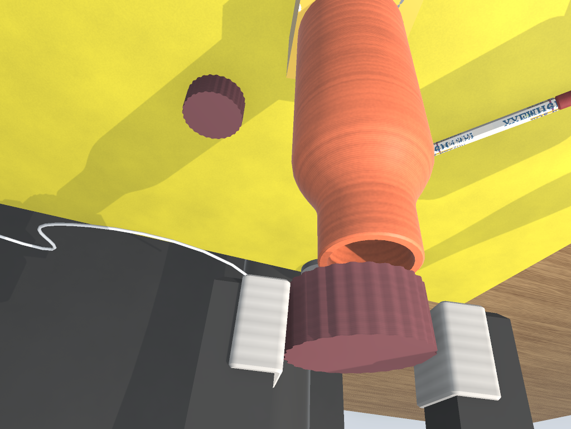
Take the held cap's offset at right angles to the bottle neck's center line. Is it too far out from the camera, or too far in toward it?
Too far in toward the camera, 2.2 mm.

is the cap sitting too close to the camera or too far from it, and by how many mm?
too close to the camera, 2.2 mm

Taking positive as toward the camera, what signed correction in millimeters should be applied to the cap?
-2.2 mm

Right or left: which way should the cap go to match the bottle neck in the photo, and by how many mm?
Right, 4.6 mm

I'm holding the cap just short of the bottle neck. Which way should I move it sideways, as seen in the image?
Right.

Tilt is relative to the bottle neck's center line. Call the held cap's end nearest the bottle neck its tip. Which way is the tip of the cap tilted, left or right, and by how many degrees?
Left, 2 degrees

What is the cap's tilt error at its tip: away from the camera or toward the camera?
The tip is off by 4° toward the camera.
